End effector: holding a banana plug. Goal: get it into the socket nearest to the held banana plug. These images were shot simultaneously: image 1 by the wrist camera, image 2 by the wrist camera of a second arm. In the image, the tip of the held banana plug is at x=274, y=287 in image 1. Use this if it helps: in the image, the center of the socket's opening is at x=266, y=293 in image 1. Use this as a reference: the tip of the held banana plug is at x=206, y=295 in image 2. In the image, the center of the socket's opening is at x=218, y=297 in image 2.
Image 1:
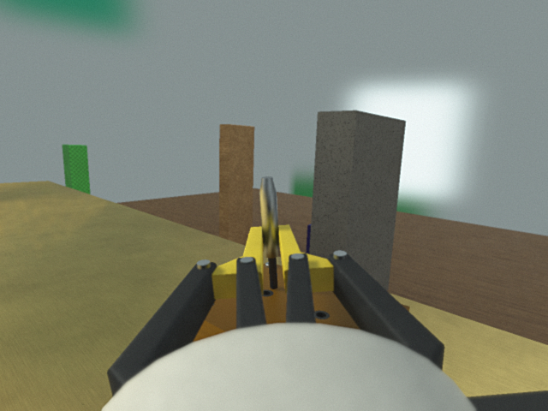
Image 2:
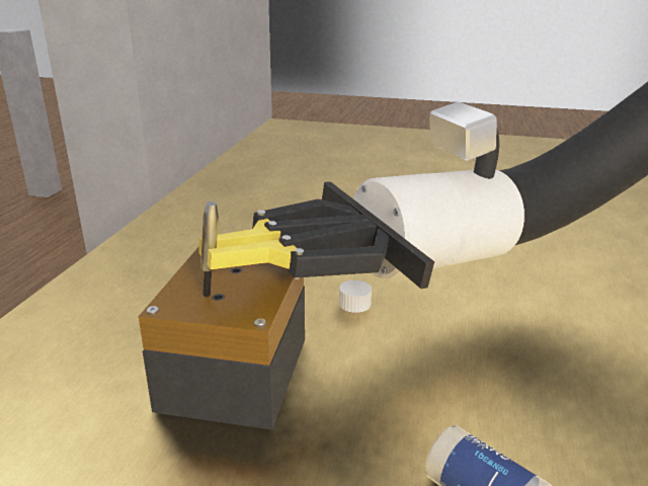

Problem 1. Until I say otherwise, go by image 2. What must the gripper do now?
Swing the banana plug's upper end 7 deg left and 3 deg farther from the camera, pivoting on its lower end. Shift the banana plug 6 mm right and 2 mm closer to the camera. Then push it straight in.
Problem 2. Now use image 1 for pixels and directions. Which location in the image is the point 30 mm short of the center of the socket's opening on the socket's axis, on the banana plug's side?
x=268, y=232
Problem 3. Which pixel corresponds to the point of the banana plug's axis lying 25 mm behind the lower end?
x=271, y=241
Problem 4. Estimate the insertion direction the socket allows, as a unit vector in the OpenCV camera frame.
[-0.04, 0.98, 0.19]
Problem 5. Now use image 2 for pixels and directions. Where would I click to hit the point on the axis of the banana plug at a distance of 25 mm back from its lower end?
x=208, y=256
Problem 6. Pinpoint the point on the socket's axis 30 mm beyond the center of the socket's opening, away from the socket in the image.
x=214, y=248
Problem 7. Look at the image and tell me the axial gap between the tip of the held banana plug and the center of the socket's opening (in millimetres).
0
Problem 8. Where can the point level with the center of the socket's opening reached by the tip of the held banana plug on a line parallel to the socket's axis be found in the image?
x=206, y=296
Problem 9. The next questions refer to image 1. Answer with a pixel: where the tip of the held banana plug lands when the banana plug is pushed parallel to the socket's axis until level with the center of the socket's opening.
x=274, y=288
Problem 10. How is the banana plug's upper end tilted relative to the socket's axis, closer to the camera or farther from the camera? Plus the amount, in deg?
6 deg closer
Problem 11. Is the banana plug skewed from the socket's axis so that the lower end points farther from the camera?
yes
